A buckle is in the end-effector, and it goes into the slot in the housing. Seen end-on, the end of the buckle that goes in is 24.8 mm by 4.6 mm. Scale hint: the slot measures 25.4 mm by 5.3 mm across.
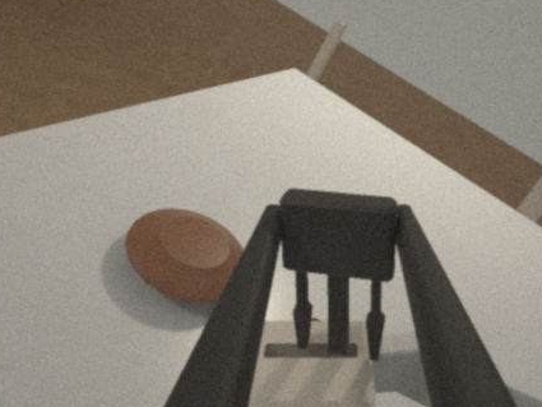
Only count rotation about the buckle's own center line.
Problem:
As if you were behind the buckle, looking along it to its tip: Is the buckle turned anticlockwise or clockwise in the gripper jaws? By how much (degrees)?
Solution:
clockwise, 12°
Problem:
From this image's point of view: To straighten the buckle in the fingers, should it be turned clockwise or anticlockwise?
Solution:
anticlockwise
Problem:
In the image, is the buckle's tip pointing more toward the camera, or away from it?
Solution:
away
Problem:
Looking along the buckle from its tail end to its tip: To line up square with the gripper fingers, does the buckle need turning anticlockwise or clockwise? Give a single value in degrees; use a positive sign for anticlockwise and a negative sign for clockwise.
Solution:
12
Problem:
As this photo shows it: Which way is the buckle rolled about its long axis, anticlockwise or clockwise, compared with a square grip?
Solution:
clockwise
